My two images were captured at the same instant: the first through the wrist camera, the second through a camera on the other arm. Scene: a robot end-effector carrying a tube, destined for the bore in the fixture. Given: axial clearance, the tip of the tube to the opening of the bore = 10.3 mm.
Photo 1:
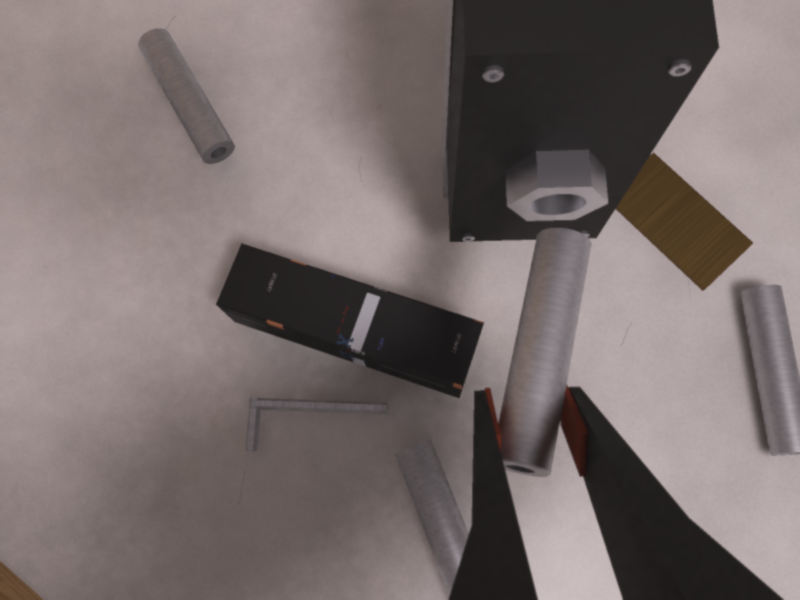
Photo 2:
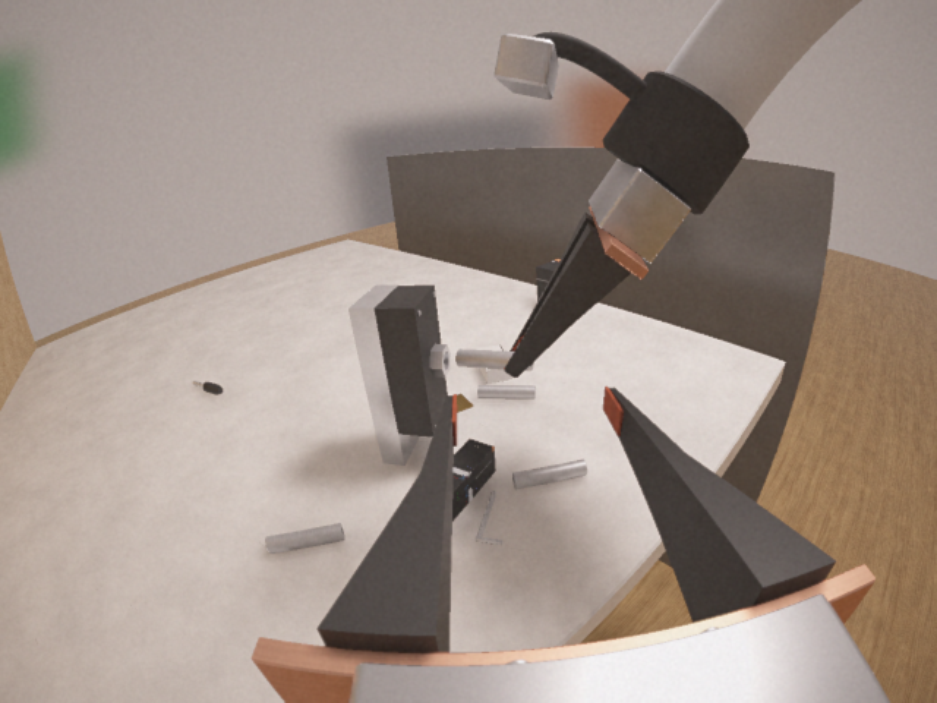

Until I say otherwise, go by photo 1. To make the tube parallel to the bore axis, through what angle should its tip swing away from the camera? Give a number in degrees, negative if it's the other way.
-9
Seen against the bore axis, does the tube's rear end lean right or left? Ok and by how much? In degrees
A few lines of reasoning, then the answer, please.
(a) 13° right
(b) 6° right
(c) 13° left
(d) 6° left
Tip at (563, 241)
50 mm back along its center line: (524, 446)
If it were straight, that would be at (579, 455)
The difference has a component of 53.4 px left
At about 4.67 px/mm, that's 53.4 / 4.67 = 11.4 mm
Its rear end leans asin(11.4 / 50) = 13° that way, so its tip points right
So: c
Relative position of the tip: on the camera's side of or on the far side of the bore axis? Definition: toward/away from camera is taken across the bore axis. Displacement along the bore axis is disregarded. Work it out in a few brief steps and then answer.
Photo 1: tip at (563, 241), bore at (557, 204)
Photo 2: tip at (460, 357), bore at (446, 360)
Let g be the gap along the axis, d the offset away from photo 1's camera, and s the offset to the right in photo 1
s ≈ 0.8 mm
In photo 1 it looks 8.7 mm out along the axis: 0.93 g + 0.36 d = 8.7
In photo 2 it looks -2.5 mm across the axis (down is positive): 0.77 d - 0.64 s = -2.5
Solving: g = 10.4 mm, d = -2.6 mm
So: camera's side
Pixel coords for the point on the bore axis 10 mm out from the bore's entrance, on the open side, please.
(560, 243)
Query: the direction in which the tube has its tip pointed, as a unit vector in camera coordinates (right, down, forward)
[0.24, -0.91, 0.34]
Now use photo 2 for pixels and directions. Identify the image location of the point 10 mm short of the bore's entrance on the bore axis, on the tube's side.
(459, 361)
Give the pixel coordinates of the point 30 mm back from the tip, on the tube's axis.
(497, 360)
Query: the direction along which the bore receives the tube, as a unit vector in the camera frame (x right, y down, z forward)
[-0.97, -0.02, 0.25]
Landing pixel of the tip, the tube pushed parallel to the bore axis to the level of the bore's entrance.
(446, 357)
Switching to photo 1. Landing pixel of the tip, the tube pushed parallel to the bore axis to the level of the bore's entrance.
(560, 200)
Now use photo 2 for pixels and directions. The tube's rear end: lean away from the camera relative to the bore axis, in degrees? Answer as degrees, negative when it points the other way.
-16
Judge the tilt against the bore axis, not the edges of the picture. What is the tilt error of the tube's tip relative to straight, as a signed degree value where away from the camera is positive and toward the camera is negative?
+16°
